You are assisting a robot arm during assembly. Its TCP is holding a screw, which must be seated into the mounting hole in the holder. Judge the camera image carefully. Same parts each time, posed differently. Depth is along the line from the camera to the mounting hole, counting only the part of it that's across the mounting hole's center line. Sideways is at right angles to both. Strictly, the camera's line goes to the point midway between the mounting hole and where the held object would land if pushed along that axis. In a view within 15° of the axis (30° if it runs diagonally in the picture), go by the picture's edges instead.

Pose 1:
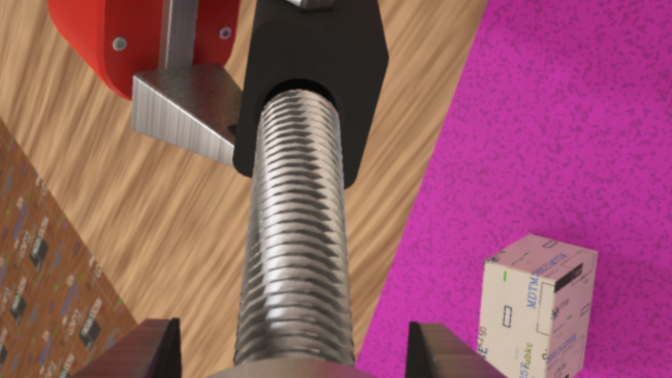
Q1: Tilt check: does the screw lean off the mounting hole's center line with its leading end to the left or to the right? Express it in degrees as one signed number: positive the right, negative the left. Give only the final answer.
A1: 0.0
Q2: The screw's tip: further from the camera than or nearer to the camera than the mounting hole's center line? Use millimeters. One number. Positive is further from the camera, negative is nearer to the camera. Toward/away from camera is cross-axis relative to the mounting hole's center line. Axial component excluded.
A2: -8.4
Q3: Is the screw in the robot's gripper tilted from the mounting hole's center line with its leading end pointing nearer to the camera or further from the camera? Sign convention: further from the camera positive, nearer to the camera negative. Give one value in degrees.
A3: 1.0
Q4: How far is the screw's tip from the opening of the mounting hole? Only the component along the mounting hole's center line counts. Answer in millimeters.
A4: 18.7 mm

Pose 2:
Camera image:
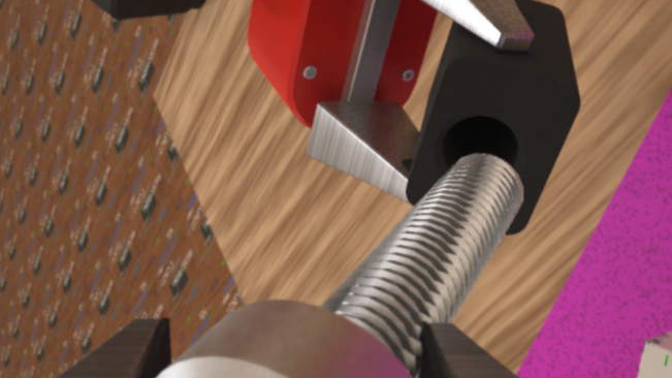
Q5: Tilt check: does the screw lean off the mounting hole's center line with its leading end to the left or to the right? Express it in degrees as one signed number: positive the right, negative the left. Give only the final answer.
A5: 13.5
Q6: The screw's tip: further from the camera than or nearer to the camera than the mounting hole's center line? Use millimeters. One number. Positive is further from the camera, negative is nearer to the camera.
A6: -1.7
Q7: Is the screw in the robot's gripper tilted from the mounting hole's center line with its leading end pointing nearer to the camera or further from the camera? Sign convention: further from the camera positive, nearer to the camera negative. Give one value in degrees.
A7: 7.4
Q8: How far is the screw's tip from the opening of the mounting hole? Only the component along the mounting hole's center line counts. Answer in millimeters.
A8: 23.1 mm

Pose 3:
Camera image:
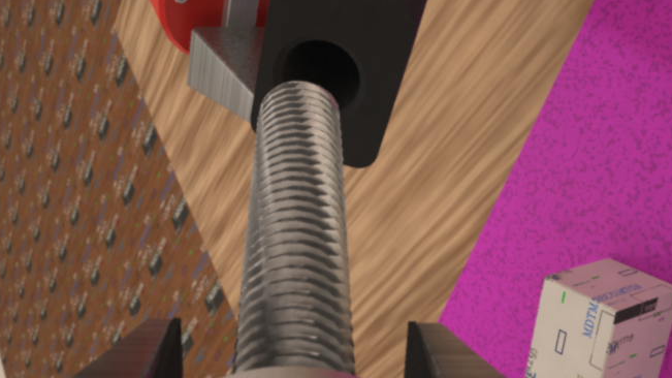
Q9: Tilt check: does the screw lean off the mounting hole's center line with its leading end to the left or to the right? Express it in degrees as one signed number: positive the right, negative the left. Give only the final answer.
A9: -13.2
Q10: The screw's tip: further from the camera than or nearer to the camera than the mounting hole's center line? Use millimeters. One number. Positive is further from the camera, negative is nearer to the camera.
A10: 2.7
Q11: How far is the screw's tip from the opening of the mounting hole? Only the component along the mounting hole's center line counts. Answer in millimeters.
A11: 14.2 mm

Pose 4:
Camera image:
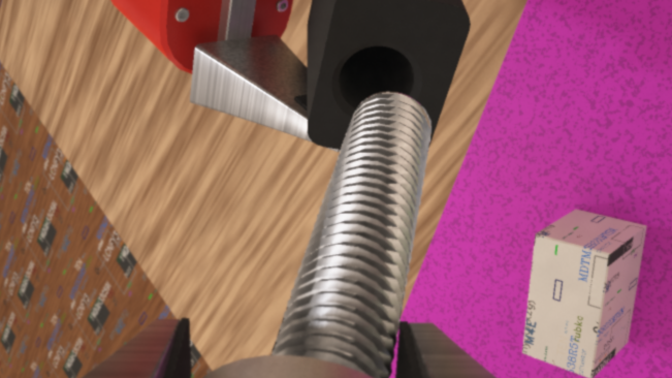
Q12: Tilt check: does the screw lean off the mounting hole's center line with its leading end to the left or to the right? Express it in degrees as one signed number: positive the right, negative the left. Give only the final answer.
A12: 11.6
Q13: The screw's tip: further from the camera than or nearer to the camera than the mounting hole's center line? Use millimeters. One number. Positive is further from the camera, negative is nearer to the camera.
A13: -1.8
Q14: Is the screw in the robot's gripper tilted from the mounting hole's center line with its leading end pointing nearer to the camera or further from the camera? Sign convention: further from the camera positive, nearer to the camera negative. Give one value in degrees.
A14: 4.1
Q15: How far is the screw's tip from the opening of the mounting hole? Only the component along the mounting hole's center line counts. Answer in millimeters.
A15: 25.5 mm

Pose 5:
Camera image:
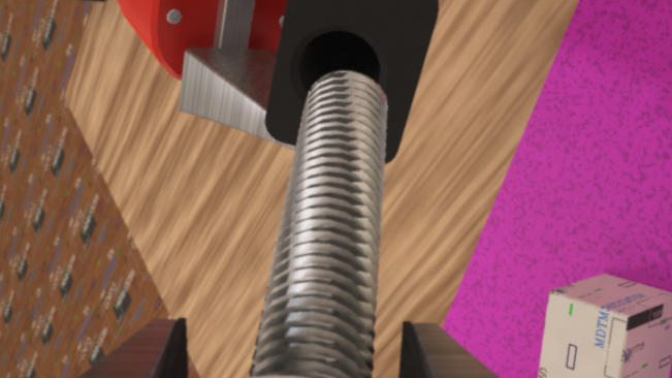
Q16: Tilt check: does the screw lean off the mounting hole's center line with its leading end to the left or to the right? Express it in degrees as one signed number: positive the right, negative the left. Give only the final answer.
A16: -4.9
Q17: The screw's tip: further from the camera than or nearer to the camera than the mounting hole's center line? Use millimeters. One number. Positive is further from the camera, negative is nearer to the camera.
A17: 2.6
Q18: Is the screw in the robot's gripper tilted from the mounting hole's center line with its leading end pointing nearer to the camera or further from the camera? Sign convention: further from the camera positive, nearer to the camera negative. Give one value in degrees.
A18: -9.1
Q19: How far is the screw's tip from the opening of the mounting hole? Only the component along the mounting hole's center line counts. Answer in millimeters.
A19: 11.1 mm

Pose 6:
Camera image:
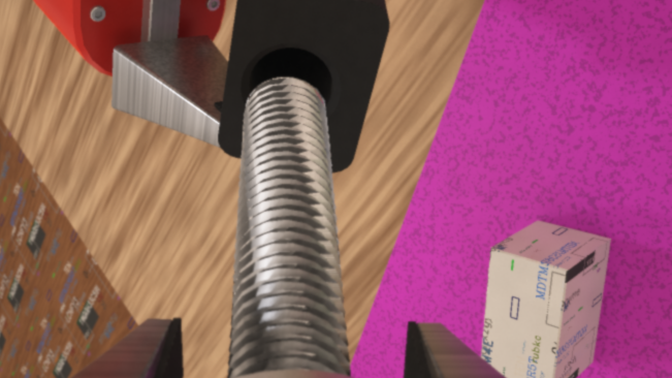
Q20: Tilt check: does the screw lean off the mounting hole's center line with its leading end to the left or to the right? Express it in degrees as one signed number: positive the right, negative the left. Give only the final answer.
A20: -1.9
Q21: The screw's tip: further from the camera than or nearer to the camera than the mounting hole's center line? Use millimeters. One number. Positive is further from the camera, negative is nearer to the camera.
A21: 2.3
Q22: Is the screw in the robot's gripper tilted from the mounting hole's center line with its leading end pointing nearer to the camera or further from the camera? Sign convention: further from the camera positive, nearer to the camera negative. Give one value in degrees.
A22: -0.8
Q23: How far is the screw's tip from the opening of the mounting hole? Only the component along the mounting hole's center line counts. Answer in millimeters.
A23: 6.3 mm
